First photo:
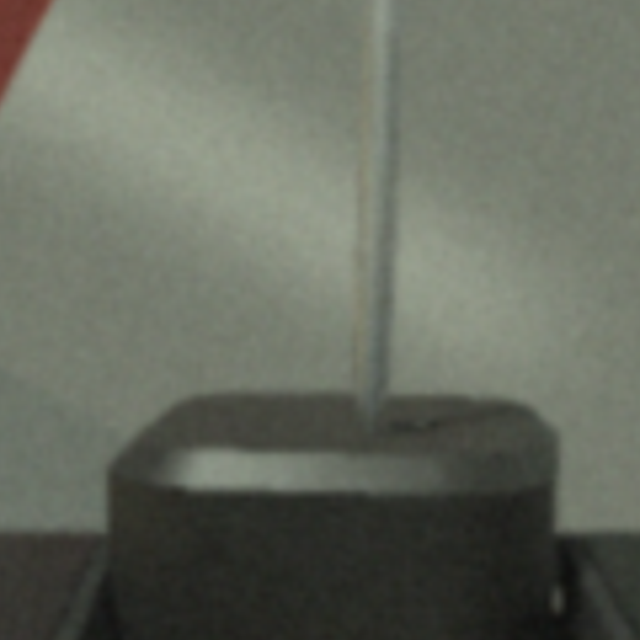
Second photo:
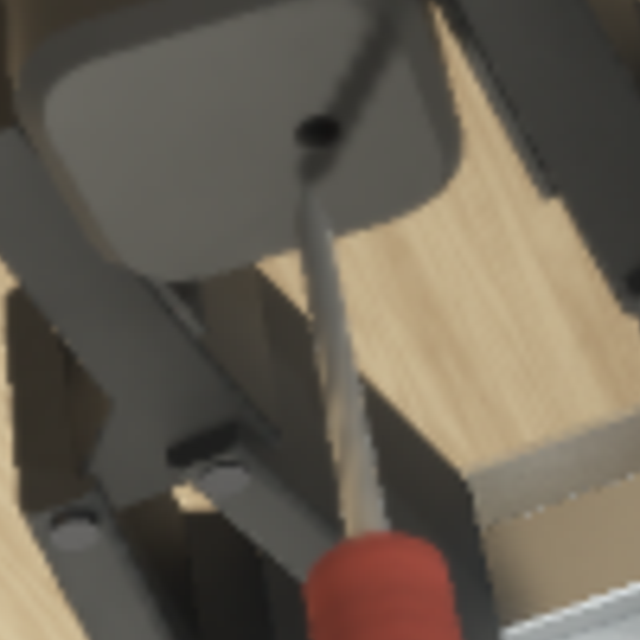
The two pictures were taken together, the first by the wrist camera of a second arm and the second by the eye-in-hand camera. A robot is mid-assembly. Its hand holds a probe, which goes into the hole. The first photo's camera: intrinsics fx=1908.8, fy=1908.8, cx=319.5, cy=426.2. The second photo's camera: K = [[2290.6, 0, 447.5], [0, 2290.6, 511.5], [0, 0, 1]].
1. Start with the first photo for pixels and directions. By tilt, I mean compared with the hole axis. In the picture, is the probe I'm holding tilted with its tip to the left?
Yes
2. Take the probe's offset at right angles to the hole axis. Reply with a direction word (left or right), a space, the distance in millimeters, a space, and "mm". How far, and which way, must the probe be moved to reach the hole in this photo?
right 2.9 mm
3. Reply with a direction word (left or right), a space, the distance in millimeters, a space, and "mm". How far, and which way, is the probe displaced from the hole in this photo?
left 2.9 mm
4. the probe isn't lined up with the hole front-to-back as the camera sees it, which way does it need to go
back, away from the camera
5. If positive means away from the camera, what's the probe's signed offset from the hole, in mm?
-4.7 mm
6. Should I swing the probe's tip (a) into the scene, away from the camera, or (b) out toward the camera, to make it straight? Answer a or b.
a
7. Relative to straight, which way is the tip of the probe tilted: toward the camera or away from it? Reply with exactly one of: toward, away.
toward
